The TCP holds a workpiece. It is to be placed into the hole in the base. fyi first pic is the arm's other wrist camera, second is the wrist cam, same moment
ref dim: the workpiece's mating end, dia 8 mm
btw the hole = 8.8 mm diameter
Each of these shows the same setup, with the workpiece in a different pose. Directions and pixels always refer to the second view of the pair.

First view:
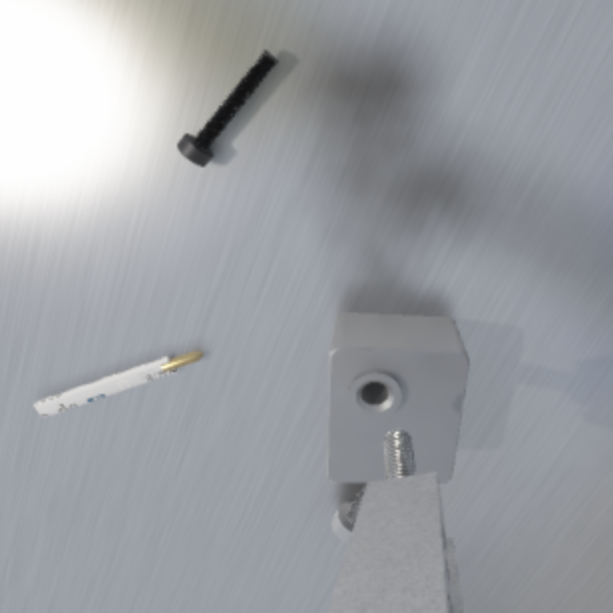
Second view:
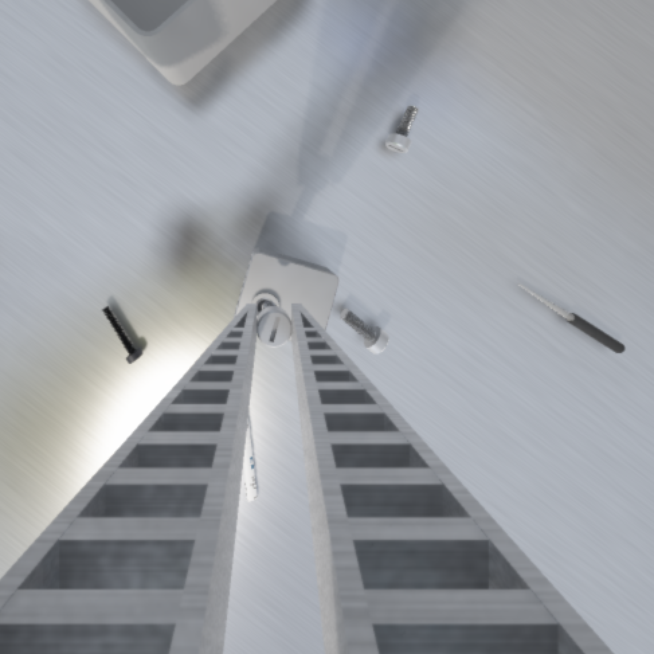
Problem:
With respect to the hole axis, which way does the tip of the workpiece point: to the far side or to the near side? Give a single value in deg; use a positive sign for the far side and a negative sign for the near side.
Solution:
0
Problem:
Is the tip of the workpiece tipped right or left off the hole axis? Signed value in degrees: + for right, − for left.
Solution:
-3
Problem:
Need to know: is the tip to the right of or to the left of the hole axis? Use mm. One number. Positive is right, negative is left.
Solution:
+2
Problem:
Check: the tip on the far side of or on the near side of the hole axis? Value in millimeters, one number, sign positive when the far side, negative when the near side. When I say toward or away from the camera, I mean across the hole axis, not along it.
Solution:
-6
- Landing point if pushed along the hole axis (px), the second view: (268, 297)
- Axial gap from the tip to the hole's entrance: 20 mm

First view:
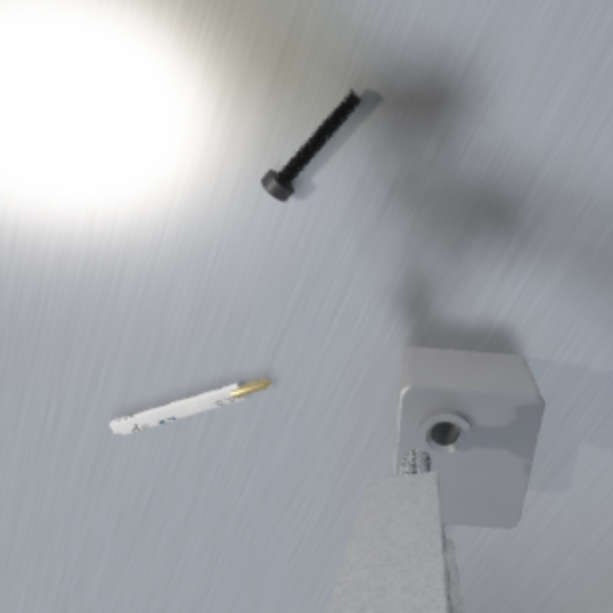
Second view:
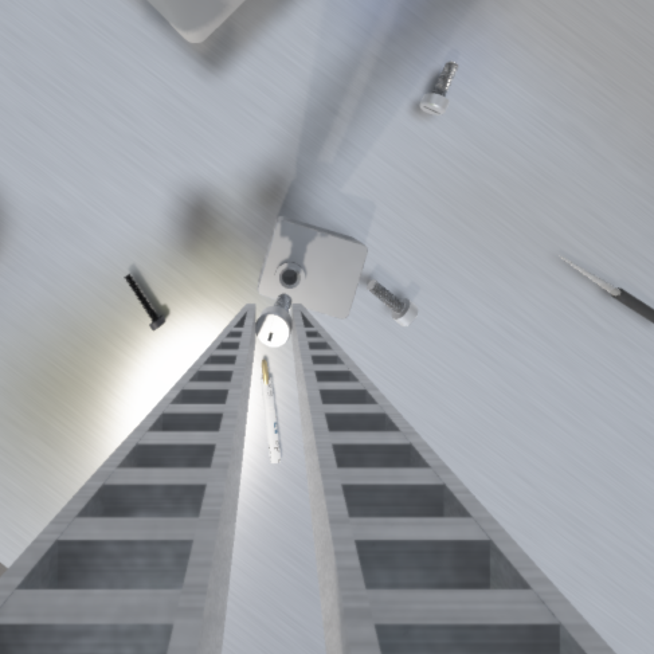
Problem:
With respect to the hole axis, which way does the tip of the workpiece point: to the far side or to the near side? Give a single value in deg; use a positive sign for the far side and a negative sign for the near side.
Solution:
-3
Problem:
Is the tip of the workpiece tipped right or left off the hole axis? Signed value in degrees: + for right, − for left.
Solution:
+12
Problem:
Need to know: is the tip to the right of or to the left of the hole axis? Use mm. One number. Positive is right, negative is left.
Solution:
-4
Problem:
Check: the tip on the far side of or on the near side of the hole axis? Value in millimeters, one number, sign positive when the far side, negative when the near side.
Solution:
+8
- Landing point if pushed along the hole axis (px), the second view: (283, 292)
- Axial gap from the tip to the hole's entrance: 13 mm
